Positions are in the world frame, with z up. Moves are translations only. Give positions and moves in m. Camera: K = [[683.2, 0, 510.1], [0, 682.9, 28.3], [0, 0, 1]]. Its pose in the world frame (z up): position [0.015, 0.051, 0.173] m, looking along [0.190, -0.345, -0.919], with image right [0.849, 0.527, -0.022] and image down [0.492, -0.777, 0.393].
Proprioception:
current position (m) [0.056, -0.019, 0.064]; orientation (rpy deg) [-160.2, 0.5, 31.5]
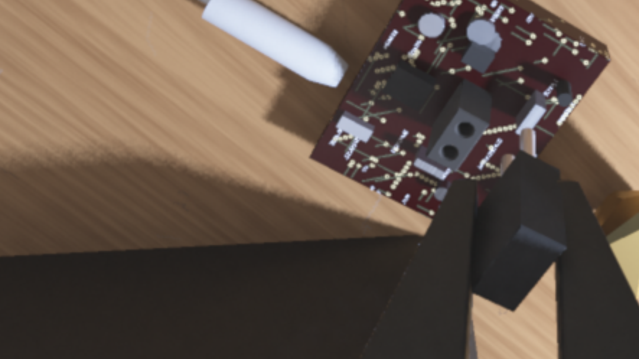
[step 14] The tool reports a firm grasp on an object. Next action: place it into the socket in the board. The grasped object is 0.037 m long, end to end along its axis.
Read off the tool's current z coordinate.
0.064 m
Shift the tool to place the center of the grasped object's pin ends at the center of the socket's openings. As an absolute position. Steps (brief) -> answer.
Now at [0.056, -0.019, 0.064]
Move by [-0.007, -0.018, -0.020]
x: 0.056 - 0.007 = 0.049
y: -0.019 - 0.018 = -0.037
z: 0.064 - 0.020 = 0.044
Answer: [0.049, -0.037, 0.044]
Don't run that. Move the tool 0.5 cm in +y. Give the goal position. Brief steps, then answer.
Now at [0.056, -0.019, 0.064]
Move by [0.000, 0.005, 0.000]
x: 0.056 + 0.000 = 0.056
y: -0.019 + 0.005 = -0.014
z: 0.064 + 0.000 = 0.064
Answer: [0.056, -0.014, 0.064]
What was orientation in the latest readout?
[-160.2, 0.5, 31.5]
